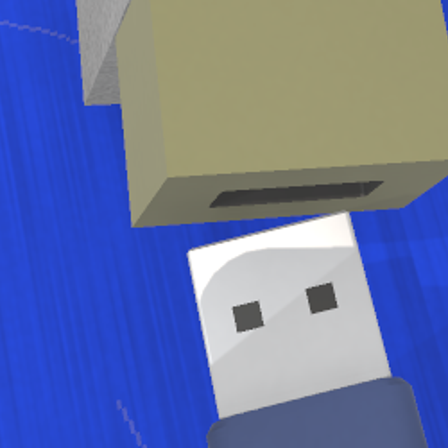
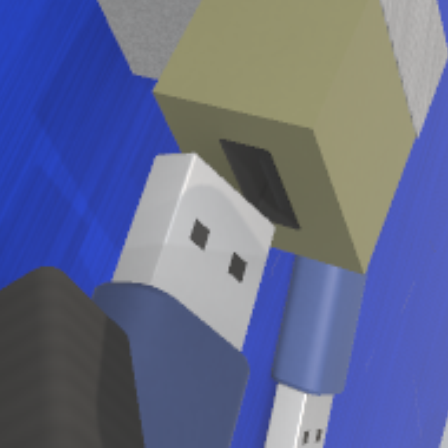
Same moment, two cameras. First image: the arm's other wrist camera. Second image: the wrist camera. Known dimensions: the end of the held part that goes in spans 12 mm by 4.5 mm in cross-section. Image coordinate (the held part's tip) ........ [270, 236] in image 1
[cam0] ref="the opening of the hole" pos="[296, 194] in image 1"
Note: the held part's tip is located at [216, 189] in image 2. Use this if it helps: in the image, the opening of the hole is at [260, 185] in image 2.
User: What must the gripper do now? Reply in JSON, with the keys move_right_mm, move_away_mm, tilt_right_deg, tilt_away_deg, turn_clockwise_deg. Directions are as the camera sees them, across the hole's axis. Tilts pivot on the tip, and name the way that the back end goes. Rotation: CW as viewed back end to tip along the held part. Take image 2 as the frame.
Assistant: {"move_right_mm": 3.2, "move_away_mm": 0.2, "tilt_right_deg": -7, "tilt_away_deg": -1, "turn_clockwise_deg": 20}
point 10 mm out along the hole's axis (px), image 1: [316, 336]
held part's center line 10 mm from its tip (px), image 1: [301, 375]
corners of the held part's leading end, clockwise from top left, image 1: [185, 249], [348, 208], [351, 225], [195, 264]
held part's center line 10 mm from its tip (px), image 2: [182, 299]
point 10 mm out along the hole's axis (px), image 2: [215, 287]
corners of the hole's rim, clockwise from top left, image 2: [217, 137], [269, 150], [301, 231], [252, 216]
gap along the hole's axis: 2.4 mm
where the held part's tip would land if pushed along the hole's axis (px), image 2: [227, 167]
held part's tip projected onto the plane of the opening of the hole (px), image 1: [265, 205]
